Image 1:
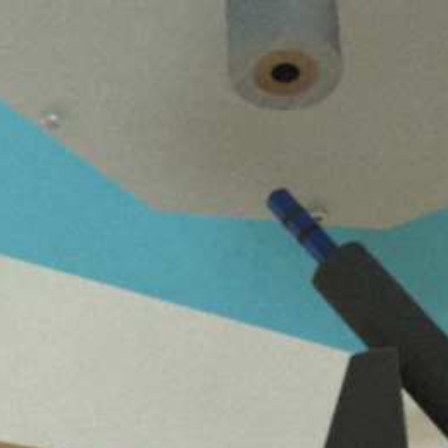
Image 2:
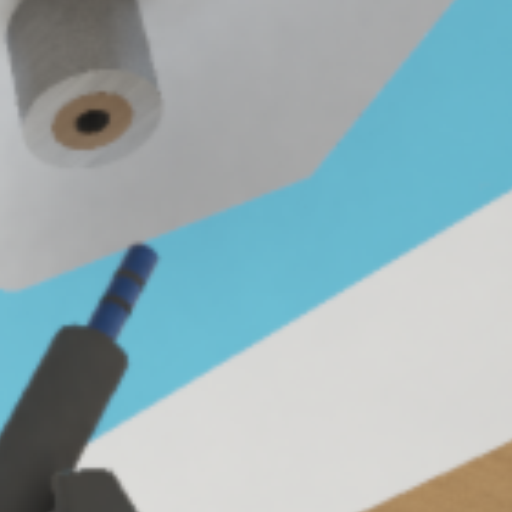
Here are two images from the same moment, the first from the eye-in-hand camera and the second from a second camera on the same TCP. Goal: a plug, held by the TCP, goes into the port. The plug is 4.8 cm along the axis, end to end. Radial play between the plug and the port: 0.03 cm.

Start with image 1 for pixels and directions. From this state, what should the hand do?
Swing the plug's back end 32.5 degrees left and 3.6 degrees away from the camera, pivoting on its leading end. Move the plug 2 mm right and 1 mm toward the camera. Then guide it straight in.
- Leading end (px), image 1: (274, 196)
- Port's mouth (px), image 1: (285, 73)
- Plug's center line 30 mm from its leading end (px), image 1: (417, 353)
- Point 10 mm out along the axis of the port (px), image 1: (288, 130)
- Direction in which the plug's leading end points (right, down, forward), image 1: [-0.59, -0.69, 0.42]
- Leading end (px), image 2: (145, 251)
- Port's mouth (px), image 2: (92, 121)
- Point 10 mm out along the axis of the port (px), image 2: (106, 189)
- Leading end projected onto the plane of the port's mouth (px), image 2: (114, 112)
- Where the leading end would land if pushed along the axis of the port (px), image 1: (269, 80)
